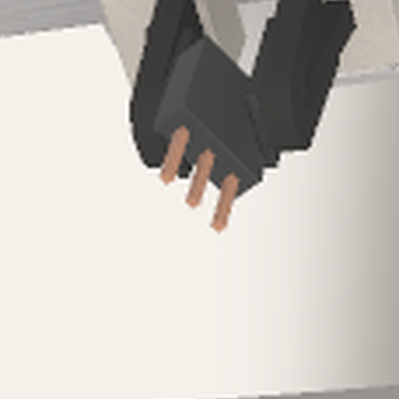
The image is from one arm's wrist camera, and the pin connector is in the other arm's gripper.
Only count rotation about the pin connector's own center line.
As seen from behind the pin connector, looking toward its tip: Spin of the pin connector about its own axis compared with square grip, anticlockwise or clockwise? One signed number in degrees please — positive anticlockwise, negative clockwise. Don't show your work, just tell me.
-28
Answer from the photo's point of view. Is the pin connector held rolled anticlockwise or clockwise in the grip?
anticlockwise
